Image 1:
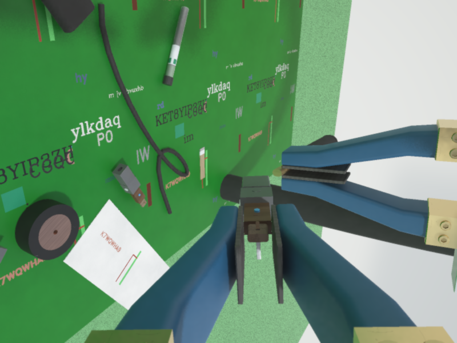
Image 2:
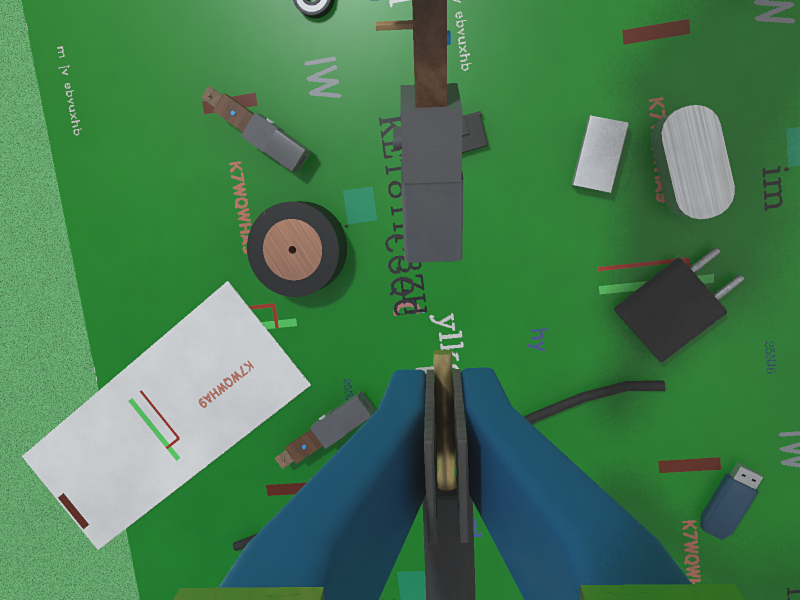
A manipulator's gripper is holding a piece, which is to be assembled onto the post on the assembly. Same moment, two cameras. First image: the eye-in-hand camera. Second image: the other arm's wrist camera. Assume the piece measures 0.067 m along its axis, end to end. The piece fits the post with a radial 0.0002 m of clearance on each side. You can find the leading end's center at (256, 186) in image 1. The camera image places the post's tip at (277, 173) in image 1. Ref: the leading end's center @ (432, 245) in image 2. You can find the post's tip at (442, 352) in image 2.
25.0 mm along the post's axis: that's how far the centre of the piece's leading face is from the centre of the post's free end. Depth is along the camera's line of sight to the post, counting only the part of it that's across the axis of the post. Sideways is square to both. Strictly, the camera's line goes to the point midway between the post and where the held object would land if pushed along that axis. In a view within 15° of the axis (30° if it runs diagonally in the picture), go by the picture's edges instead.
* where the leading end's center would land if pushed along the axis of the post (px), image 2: (436, 351)
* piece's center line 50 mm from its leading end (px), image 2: (428, 18)
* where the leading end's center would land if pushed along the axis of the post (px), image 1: (275, 175)
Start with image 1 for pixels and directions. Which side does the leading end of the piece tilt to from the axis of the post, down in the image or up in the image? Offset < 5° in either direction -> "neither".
up
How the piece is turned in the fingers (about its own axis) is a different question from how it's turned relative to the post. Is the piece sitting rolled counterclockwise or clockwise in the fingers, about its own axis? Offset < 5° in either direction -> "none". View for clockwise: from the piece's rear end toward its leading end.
none
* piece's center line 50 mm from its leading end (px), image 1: (257, 221)
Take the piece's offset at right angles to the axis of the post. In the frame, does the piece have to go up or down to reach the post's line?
It has to go up in the frame.
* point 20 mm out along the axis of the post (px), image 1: (261, 182)
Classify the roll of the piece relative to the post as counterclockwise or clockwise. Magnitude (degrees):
counterclockwise, 2°
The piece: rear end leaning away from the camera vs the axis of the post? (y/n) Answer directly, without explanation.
no
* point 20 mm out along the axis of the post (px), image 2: (439, 266)
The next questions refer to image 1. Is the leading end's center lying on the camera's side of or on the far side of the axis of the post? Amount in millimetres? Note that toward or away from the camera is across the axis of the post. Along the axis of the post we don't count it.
far side, 1.6 mm
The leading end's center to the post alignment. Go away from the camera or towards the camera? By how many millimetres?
towards, 1.6 mm
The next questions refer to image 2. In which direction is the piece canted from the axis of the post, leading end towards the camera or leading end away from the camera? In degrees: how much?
away, 29°
